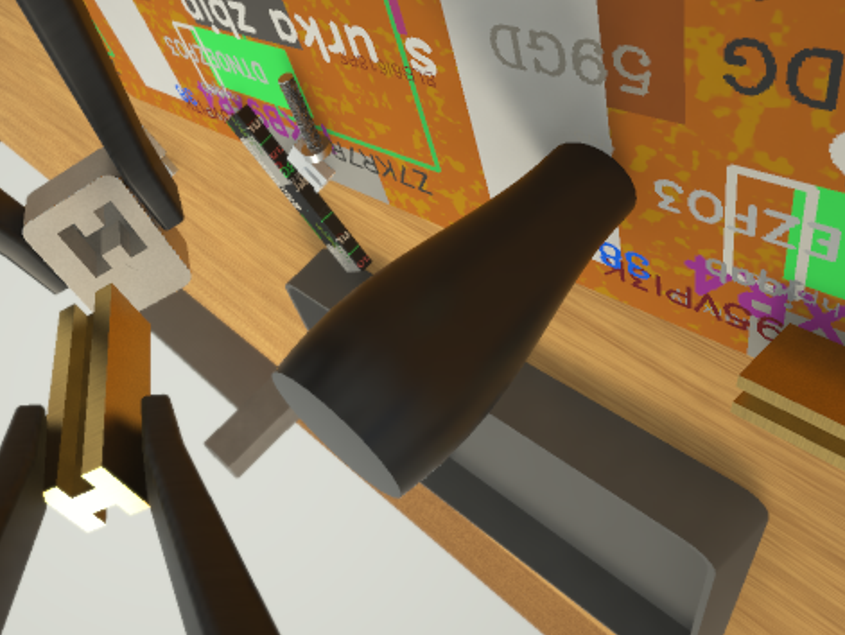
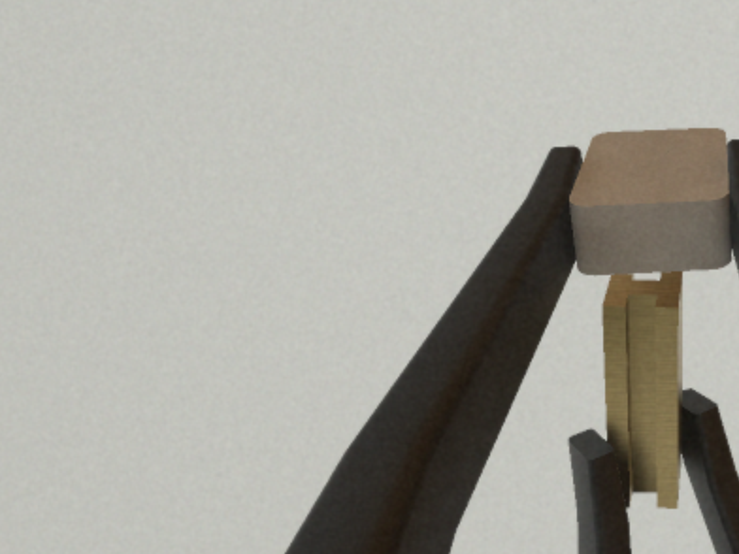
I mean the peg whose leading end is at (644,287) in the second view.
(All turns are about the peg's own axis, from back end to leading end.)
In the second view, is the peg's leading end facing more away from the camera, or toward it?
toward

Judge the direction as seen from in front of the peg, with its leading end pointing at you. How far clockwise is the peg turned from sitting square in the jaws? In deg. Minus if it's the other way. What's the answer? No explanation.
31
